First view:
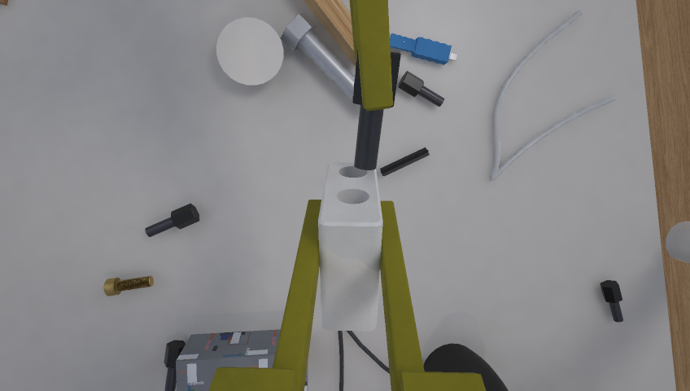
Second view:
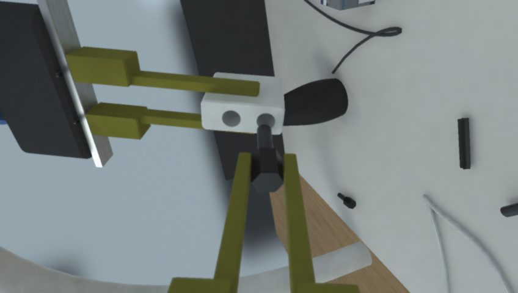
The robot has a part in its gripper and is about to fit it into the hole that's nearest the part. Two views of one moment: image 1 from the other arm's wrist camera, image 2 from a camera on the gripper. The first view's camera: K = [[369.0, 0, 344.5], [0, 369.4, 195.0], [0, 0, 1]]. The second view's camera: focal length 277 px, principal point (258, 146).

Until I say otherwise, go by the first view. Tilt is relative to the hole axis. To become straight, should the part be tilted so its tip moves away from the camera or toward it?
It should be tilted so its tip moves away from the camera.
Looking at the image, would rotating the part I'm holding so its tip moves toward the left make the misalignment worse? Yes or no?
Yes
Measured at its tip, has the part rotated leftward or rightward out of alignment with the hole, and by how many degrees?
Leftward, 4.5°
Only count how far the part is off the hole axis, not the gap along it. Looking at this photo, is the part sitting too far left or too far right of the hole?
It's sitting too far right.
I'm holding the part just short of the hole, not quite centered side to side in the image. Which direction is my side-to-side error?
Rightward.
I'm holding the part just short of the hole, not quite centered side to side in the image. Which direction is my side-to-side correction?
Leftward.
